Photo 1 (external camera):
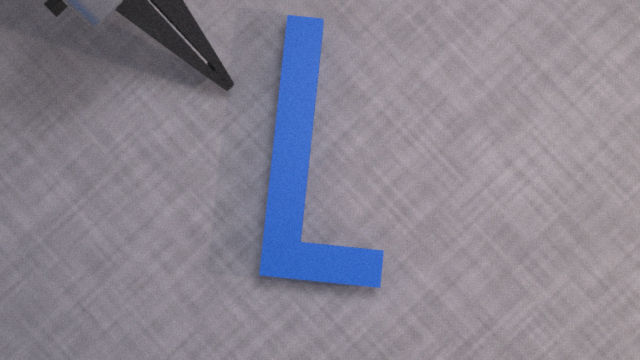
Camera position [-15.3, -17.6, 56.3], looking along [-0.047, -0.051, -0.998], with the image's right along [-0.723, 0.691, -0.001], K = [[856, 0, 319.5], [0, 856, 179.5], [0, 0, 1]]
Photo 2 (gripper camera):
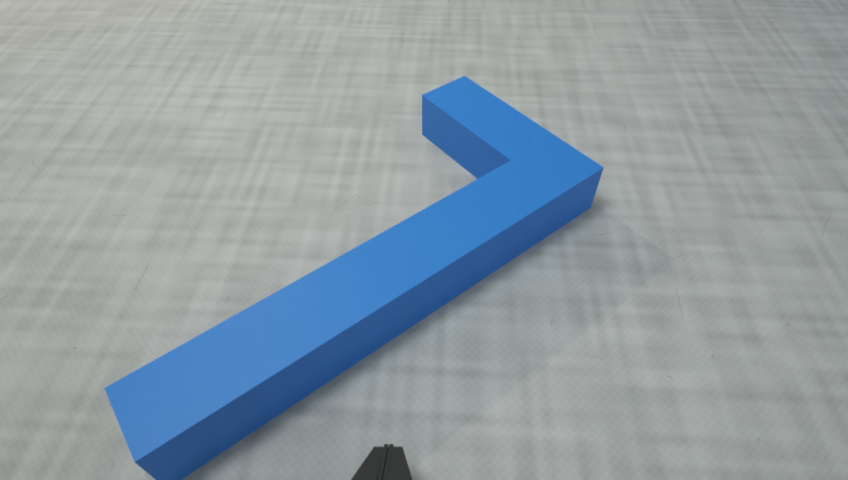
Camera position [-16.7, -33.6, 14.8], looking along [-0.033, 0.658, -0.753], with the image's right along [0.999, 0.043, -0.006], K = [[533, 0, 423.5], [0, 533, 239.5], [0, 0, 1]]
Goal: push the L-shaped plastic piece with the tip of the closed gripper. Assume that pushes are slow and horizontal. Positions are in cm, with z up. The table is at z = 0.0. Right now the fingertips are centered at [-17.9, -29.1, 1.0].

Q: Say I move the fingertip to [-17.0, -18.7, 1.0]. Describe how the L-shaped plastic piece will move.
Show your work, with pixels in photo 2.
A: The push goes from [388, 468] to [435, 184].
In photo 2, it goes mostly up.
The center of mass is at [422, 237].
The push's line passes through the center of mass.
Pushing up, through the center of mass, slides it with almost no turn.
Answer: It slides along with almost no turn.
